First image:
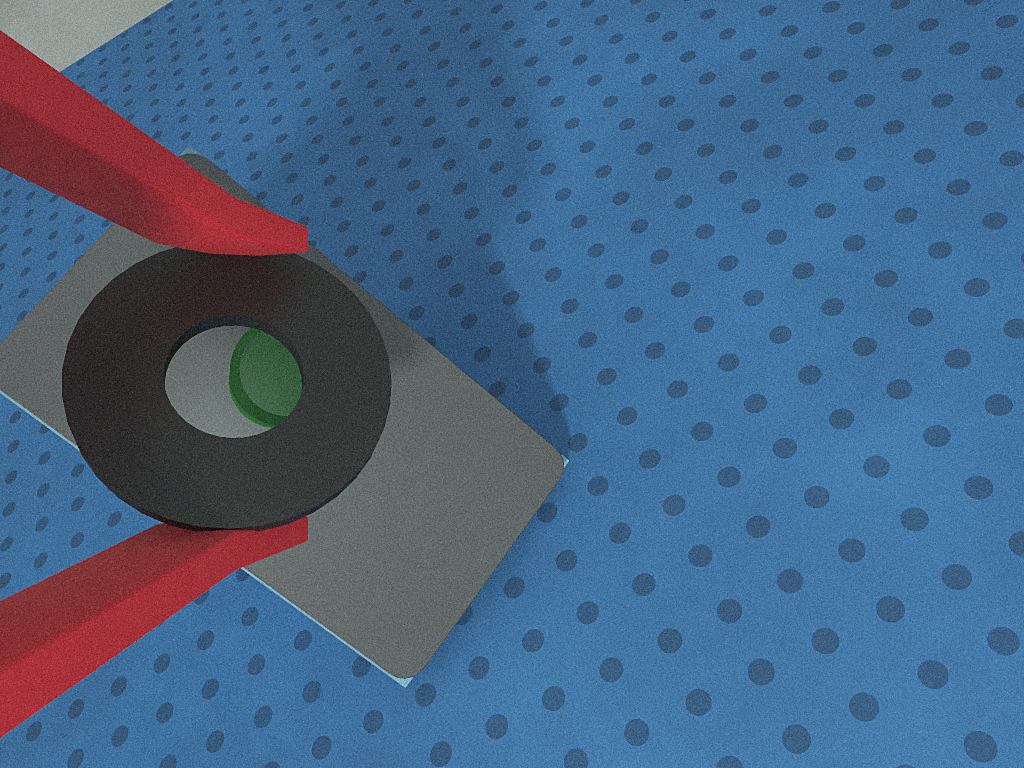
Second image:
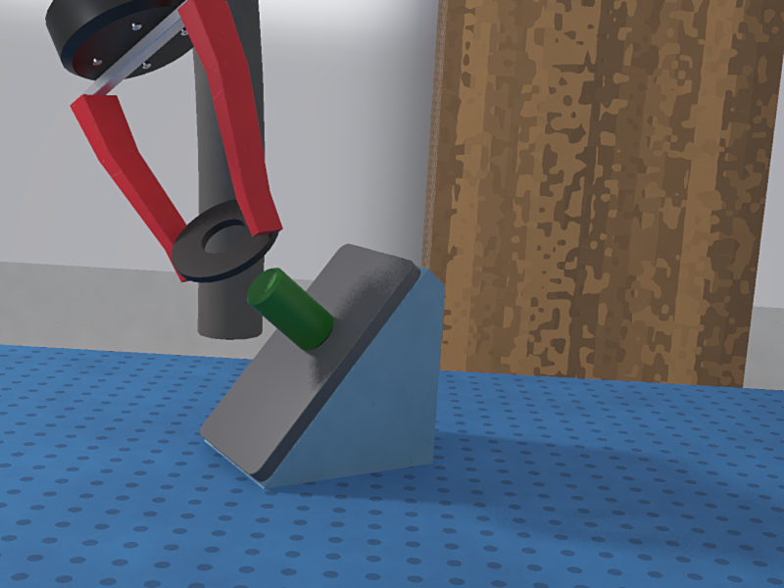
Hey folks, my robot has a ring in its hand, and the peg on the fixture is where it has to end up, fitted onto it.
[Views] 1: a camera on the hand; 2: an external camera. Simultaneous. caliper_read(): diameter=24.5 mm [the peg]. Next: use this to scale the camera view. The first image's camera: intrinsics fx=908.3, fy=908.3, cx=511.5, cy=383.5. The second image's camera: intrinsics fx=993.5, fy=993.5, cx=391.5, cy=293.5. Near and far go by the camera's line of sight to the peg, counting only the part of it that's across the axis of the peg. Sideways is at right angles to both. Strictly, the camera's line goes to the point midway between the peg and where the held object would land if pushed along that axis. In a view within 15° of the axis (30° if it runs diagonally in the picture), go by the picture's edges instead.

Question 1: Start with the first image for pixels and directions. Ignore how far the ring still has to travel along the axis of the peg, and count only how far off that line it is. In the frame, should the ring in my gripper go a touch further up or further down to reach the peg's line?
up
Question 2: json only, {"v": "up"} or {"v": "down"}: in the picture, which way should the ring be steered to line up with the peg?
{"v": "up"}
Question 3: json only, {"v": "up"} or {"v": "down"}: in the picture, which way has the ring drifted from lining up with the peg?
{"v": "down"}
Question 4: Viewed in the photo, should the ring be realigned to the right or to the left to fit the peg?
Right
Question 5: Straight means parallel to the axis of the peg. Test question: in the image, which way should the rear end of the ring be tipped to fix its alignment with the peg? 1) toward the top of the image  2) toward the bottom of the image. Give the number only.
2
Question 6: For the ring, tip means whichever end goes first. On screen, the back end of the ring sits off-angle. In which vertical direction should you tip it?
Down
